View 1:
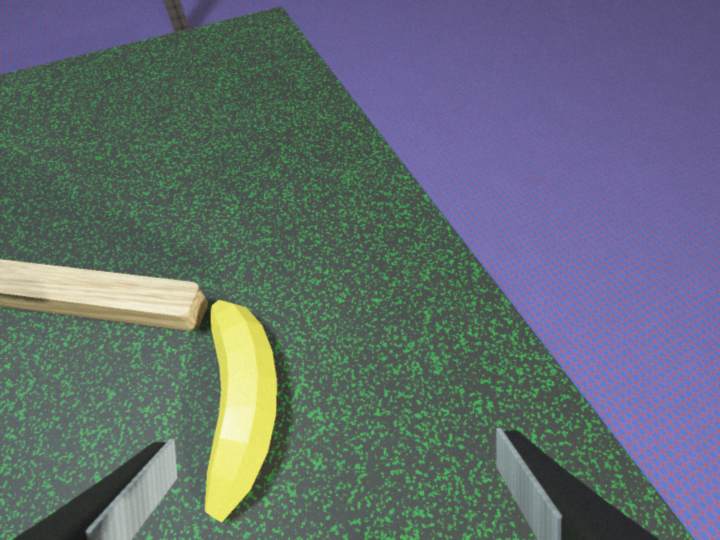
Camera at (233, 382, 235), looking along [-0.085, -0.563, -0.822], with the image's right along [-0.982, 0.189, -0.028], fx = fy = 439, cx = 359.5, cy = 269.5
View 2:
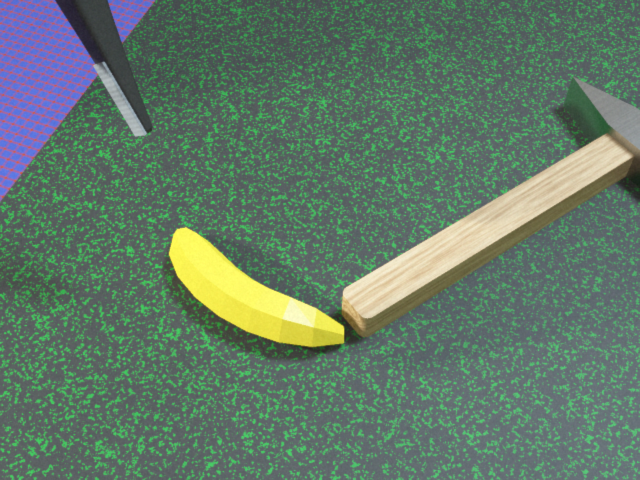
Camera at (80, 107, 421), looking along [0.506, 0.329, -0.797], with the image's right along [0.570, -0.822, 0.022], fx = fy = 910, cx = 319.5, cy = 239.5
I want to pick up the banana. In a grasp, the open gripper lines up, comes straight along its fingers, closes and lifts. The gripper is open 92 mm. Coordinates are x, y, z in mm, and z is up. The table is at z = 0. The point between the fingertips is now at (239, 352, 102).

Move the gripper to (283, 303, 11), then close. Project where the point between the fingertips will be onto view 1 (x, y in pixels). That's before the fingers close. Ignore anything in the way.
(247, 410)

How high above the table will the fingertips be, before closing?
11 mm

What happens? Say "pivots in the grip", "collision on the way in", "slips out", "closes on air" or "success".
success

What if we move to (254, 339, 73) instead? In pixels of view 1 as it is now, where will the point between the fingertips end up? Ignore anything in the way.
(294, 440)

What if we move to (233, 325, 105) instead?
(338, 356)

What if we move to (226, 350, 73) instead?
(376, 456)

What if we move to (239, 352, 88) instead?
(338, 462)

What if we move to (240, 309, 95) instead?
(314, 331)

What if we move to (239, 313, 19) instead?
(335, 408)
